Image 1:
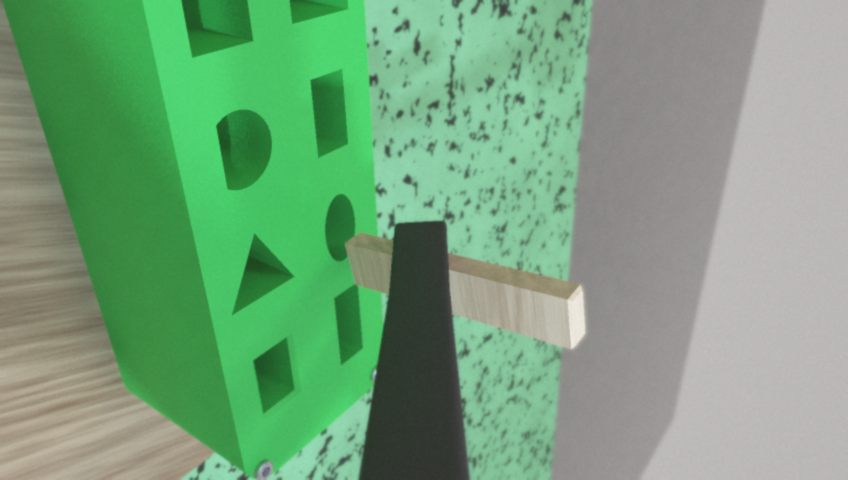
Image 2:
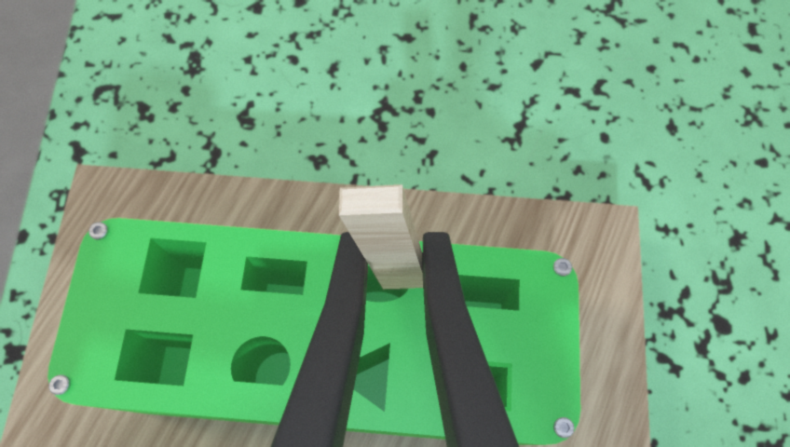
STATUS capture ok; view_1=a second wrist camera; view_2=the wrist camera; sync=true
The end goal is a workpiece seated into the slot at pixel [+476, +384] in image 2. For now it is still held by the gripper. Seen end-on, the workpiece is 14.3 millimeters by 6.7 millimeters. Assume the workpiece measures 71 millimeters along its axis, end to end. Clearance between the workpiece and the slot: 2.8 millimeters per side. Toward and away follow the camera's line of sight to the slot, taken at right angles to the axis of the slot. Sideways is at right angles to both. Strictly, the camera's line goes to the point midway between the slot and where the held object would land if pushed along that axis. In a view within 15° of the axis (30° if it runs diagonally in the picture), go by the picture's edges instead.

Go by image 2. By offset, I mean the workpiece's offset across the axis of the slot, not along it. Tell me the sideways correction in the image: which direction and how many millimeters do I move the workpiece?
Right, 22 mm

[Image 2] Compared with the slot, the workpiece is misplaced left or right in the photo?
Left

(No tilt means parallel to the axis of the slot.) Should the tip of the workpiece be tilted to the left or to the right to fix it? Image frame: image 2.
The tip should be tilted to the left.

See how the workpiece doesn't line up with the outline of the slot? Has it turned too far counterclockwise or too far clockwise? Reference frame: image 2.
counterclockwise

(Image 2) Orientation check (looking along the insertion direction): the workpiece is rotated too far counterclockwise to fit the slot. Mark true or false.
True

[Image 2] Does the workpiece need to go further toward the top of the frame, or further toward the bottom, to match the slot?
Further toward the bottom
